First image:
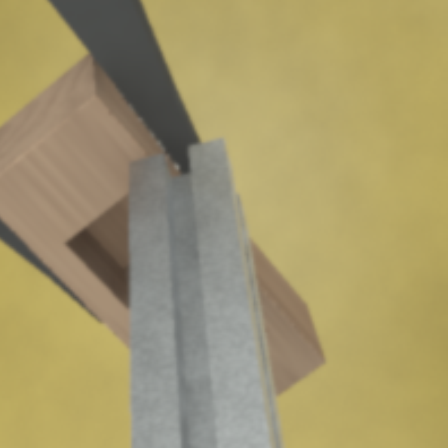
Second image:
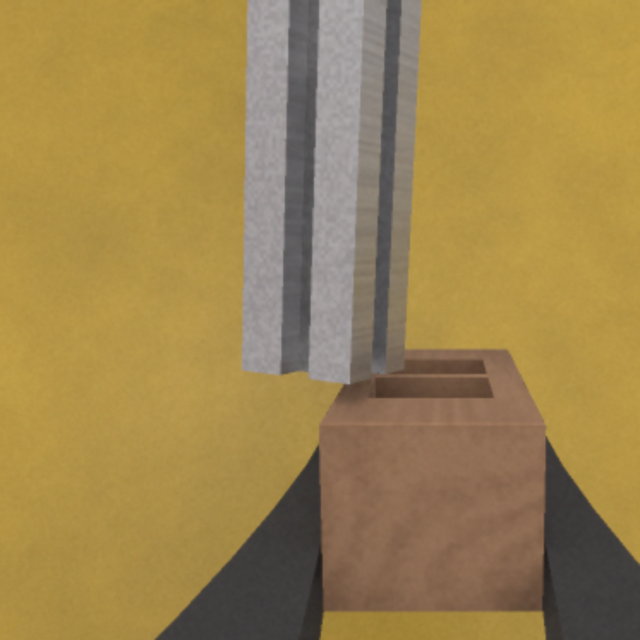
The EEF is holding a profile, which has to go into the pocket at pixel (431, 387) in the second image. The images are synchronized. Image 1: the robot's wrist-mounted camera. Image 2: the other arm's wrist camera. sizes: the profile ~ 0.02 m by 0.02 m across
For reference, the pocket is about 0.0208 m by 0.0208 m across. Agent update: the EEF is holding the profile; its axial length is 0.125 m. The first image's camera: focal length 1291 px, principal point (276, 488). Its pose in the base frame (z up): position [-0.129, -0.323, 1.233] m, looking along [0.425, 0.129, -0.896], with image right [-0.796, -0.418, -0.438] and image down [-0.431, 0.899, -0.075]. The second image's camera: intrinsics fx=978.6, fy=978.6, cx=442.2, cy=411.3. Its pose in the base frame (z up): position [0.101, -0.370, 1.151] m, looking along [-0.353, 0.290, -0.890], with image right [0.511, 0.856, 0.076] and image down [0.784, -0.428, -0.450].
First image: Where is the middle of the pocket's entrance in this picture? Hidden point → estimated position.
(133, 248)
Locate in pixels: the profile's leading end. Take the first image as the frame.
(189, 193)
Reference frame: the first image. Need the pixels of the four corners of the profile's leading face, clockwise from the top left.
(128, 162), (223, 137), (247, 224), (156, 247)
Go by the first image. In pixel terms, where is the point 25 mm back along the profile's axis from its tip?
(194, 249)
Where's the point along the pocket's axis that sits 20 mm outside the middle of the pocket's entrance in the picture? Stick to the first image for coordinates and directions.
(138, 291)
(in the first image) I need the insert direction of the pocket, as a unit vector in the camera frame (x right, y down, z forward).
[-0.14, -0.58, 0.80]
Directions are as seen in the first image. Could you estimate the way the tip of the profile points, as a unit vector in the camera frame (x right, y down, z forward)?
[-0.09, -0.61, 0.79]
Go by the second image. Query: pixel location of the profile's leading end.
(325, 369)
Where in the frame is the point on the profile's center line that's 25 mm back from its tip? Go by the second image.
(330, 219)
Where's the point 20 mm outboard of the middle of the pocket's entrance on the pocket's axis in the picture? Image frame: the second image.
(430, 271)
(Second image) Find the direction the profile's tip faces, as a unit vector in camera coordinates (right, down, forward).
[-0.05, 0.98, 0.19]
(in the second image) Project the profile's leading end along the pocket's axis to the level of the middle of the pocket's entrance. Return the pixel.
(326, 390)
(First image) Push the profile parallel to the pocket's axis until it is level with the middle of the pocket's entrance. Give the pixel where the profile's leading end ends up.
(187, 186)
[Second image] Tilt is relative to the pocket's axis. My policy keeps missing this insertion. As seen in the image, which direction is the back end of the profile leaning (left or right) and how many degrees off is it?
Right, 3 degrees
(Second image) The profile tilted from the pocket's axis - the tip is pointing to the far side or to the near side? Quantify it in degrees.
0°
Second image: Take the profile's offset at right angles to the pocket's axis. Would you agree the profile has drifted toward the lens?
Yes
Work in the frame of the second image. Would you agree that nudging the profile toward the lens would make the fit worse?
Yes
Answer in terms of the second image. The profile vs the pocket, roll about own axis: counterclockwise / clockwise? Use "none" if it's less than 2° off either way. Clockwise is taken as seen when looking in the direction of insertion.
Clockwise
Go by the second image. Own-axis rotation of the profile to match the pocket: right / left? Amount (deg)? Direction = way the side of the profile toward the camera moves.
Right, 23°
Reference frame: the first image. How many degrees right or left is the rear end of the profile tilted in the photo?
3° left.
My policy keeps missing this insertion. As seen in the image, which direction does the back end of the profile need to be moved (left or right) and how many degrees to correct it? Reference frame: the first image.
Right, 3 degrees
